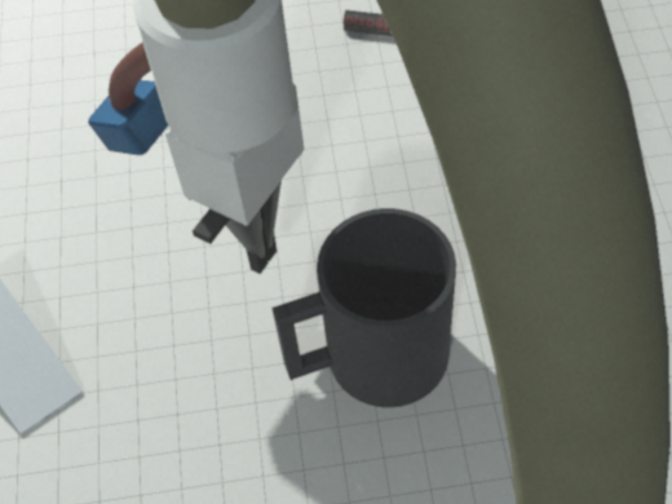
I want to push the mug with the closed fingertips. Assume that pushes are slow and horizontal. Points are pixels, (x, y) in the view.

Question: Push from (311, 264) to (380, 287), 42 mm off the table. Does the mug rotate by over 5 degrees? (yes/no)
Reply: yes
